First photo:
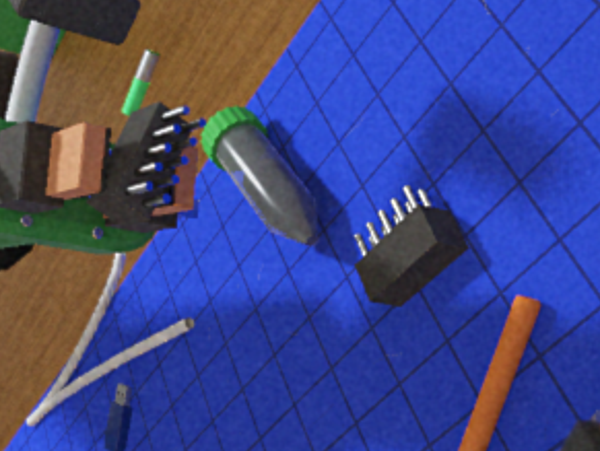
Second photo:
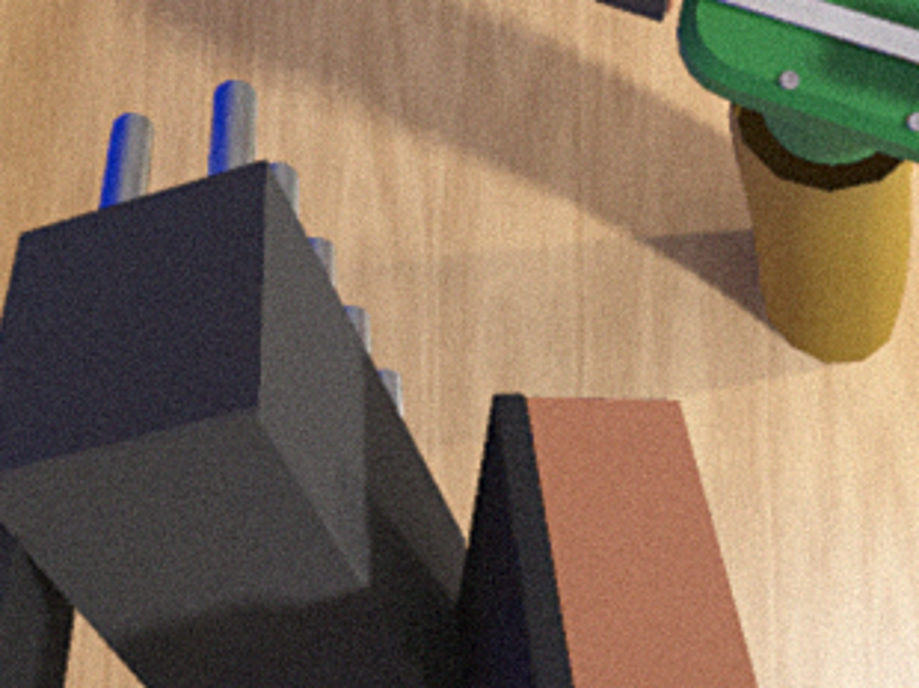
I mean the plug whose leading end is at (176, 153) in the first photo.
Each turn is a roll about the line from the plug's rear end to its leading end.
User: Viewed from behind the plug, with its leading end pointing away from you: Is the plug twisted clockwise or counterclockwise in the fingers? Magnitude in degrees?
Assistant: counterclockwise, 22.9°

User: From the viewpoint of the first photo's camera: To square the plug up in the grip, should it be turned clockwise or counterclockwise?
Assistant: counterclockwise
